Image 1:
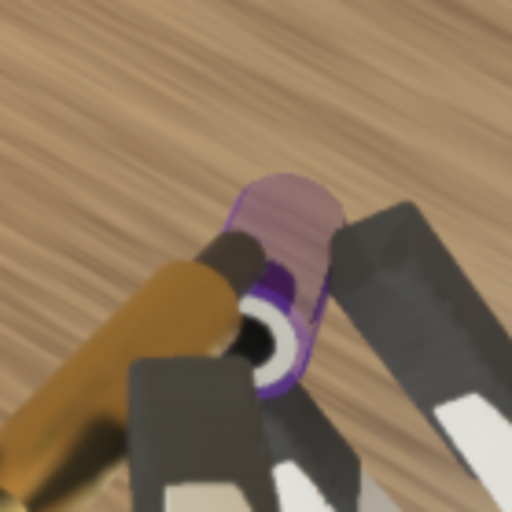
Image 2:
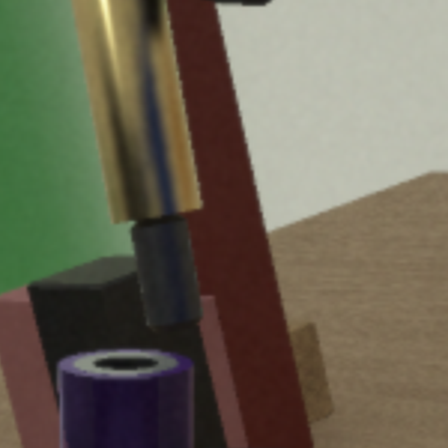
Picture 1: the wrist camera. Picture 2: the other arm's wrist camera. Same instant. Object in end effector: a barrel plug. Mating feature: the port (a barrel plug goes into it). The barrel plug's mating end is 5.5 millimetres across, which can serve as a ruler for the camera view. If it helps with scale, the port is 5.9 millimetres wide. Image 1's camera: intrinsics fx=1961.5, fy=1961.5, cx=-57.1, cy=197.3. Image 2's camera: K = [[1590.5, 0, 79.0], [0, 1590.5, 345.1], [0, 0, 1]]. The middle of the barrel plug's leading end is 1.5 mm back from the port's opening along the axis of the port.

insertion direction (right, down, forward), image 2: [0.02, 0.98, 0.20]
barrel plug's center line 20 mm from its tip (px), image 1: (147, 355)
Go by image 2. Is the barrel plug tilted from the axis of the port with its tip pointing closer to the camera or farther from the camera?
closer
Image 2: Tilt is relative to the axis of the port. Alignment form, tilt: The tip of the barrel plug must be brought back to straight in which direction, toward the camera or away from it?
The tip must be brought back 6° away from the camera.
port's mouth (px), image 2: (125, 363)
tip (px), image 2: (176, 329)
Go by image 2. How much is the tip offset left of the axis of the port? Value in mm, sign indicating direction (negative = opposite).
-4.8
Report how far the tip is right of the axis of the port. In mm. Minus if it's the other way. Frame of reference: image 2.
4.8
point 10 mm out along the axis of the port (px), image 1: (222, 396)
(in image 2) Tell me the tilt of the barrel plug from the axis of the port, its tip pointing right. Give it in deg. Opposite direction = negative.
10
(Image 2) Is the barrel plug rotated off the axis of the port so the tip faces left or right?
right
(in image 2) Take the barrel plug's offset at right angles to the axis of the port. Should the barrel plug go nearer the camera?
Yes
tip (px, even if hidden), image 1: (242, 254)
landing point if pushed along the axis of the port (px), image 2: (177, 344)
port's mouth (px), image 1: (244, 341)
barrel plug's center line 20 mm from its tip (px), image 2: (139, 122)
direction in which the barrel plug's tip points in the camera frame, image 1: [0.50, -0.39, 0.77]
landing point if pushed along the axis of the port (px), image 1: (245, 246)
